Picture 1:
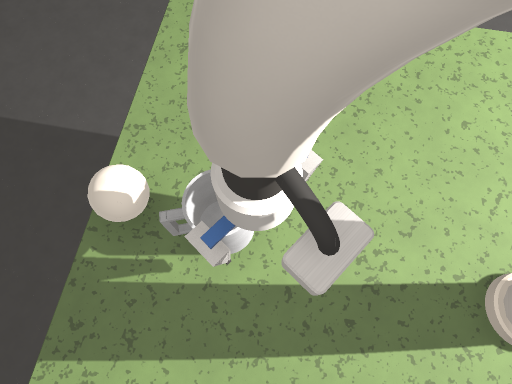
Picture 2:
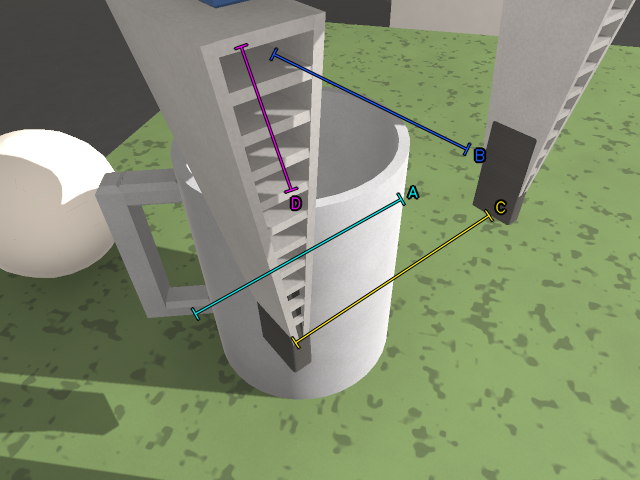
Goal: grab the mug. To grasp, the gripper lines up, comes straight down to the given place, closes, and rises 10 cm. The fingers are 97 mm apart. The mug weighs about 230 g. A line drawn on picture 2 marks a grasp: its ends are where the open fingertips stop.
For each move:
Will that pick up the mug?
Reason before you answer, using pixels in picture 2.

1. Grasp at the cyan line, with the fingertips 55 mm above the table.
Open fingertips: (195, 313) and (401, 199)
Way in: clear.
The fingers overlap it by 44 mm from their tips.
Width at the pads: 75 mm
Once gripped, the pads press on it head-on.
Weight: about 230 g
Center of mass: (284, 259), 13 mm horizontally from the middle of where it's gripped
The pads can hold that.
Answer: Yes.
